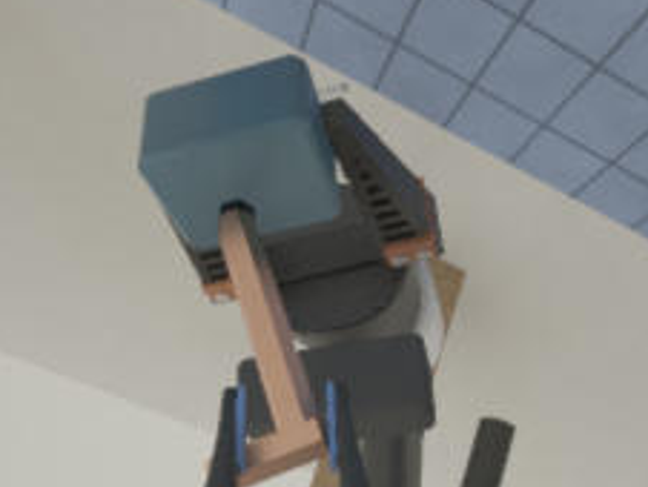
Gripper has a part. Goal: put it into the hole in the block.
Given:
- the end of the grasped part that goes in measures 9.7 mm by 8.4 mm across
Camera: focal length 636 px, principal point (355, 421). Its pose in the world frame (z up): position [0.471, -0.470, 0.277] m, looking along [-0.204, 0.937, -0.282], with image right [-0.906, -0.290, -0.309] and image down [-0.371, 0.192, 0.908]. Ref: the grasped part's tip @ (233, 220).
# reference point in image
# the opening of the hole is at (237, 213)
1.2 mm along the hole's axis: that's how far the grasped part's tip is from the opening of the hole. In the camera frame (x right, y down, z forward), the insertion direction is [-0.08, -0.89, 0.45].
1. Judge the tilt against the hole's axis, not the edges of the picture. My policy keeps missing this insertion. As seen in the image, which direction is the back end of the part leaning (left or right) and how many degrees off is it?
Right, 15 degrees

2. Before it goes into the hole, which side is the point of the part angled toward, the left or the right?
It's angled toward the left.

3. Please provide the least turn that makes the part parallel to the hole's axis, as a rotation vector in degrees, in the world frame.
[0, 14, 4]

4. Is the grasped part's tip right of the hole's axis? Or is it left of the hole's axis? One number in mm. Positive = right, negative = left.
-1

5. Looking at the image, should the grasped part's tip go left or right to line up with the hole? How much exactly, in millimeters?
right, 1 mm

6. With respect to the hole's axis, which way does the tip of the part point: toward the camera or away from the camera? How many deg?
toward, 3°

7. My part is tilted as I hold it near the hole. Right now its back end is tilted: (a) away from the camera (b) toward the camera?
a

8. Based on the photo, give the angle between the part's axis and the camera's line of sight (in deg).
51°

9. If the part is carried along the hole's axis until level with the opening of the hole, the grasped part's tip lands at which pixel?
(233, 217)

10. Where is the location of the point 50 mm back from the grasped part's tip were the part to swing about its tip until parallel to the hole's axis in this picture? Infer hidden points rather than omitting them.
(231, 400)

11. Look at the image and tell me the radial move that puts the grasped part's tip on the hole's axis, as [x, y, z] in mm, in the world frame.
[-0.5, -1.3, -0.6]
